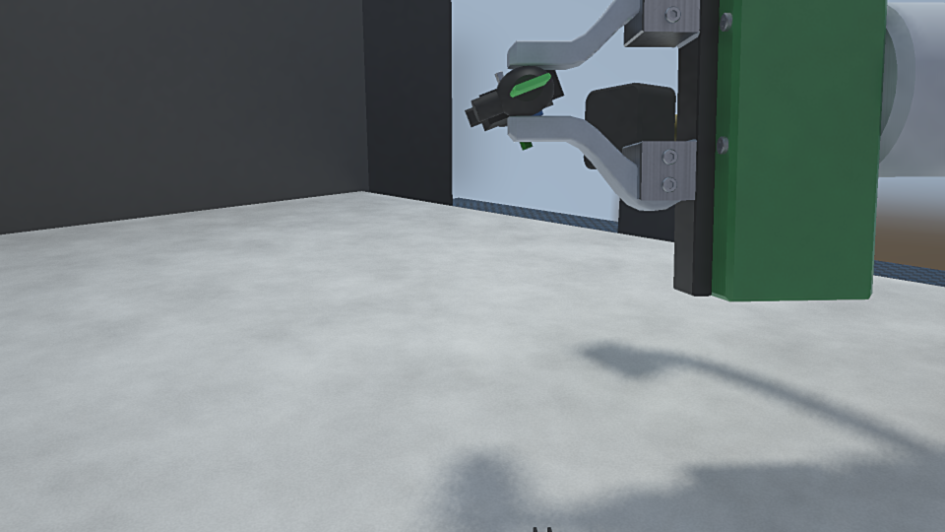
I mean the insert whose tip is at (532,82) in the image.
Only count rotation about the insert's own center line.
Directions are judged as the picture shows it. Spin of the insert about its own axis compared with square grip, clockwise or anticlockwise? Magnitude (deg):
anticlockwise, 21°
